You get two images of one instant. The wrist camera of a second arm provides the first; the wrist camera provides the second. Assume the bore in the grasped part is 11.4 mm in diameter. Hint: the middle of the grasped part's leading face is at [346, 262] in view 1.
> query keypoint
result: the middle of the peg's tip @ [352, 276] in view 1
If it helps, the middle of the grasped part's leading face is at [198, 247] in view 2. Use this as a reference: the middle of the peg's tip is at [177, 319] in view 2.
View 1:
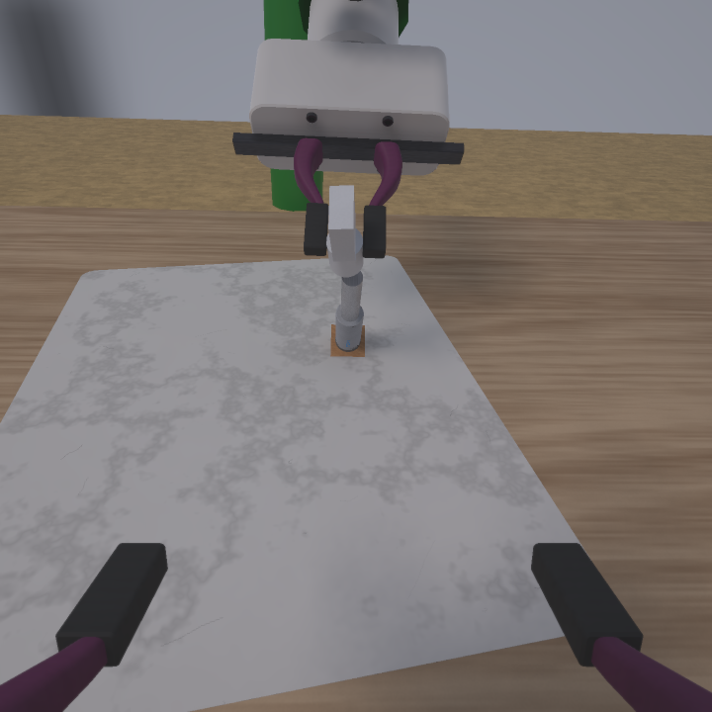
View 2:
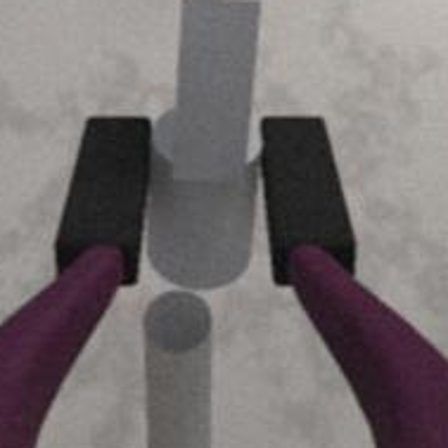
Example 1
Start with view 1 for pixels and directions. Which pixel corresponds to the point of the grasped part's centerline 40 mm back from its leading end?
[341, 213]

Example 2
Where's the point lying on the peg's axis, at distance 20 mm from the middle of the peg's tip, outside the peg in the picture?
[353, 255]

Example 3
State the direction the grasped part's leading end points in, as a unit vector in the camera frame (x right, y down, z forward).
[0.04, 0.30, 0.95]

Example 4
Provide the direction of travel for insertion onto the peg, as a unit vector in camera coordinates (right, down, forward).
[-0.03, 0.34, 0.94]

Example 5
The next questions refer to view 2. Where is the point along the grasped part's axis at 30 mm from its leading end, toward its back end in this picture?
[212, 64]

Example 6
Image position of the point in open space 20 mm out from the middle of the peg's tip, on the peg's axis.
[176, 213]

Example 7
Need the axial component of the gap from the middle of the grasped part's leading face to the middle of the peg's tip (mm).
13.8 mm

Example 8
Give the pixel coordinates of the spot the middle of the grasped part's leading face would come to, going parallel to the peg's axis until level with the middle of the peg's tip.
[198, 319]

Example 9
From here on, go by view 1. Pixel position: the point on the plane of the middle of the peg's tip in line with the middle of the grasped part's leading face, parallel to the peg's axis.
[345, 276]

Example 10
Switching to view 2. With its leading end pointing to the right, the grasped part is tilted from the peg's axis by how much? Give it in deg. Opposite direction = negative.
-4

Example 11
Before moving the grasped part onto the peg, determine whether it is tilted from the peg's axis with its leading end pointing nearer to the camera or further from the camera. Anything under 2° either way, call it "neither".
nearer

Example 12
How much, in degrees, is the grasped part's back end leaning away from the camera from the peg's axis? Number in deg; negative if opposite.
3
